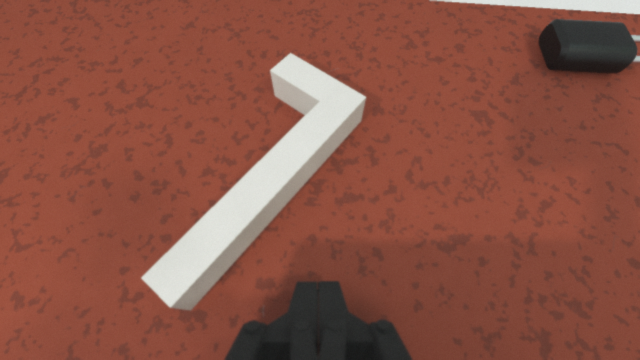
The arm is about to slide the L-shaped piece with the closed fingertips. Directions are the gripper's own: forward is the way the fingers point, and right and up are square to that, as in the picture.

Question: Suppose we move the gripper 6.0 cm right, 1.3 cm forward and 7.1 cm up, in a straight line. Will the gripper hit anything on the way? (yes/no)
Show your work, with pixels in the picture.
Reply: Path of the gripper's tip: (318, 295) to (467, 116)
Height above the table: 1.1 cm to 4.7 cm
Nothing is in the way.
Answer: no
